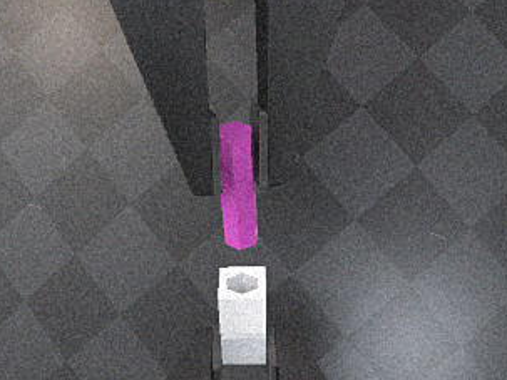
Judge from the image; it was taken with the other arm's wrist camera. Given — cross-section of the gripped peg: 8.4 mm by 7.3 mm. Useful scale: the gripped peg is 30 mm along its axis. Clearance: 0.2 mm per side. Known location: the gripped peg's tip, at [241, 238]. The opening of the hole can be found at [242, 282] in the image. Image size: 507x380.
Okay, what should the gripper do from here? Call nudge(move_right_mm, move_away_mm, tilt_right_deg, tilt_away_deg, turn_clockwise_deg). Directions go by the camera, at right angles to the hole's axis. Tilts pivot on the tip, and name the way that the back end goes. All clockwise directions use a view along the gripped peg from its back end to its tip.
nudge(-0.2, -1.8, 2, 9, -6)
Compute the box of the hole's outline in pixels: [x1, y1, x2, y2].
[226, 272, 257, 293]
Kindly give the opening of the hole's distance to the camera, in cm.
14.7 cm
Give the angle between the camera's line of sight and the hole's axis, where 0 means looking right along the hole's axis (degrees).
52 degrees
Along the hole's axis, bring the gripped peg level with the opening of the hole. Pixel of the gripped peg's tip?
[242, 278]
